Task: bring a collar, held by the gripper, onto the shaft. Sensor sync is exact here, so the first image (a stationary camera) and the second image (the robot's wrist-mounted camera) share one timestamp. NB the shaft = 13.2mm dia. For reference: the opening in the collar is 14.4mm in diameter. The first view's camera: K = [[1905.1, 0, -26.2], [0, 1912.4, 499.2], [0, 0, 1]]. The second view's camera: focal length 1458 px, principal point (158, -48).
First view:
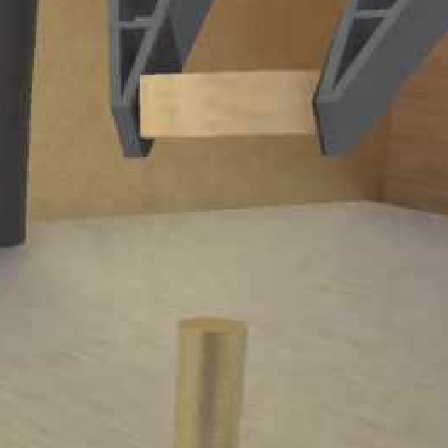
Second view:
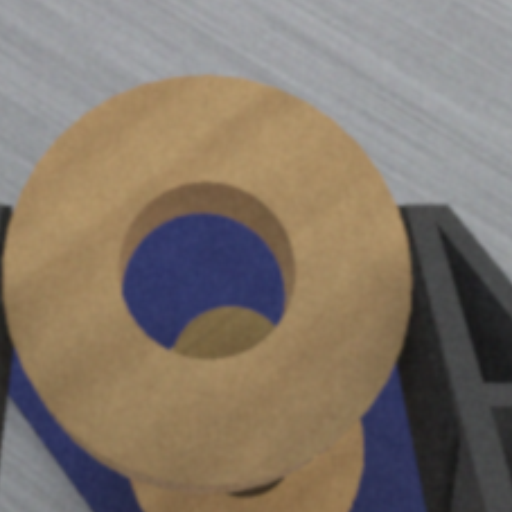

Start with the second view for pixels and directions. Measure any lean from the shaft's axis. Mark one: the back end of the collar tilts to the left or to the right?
right
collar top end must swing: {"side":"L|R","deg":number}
{"side":"L","deg":4.6}
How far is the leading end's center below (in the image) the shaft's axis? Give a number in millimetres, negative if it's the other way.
1
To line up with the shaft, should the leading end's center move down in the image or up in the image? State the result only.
up
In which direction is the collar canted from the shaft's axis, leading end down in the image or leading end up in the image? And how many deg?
up, 3.9 deg
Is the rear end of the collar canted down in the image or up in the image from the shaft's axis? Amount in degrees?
down, 3.9 deg
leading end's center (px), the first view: (231, 135)
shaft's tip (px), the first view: (212, 324)
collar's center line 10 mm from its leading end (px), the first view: (231, 78)
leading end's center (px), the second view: (203, 293)
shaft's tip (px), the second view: (231, 367)
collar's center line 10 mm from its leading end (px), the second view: (206, 270)
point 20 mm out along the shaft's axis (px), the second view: (223, 323)
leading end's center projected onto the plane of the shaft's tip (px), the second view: (220, 375)
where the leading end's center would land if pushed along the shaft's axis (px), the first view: (220, 324)
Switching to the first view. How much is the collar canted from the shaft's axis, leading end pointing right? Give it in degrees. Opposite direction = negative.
3.2
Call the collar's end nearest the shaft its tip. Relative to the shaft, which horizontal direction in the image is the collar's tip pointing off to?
Right
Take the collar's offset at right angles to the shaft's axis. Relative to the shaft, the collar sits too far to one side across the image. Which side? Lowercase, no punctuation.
right
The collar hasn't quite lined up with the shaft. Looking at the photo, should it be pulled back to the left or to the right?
It should be pulled back to the left.
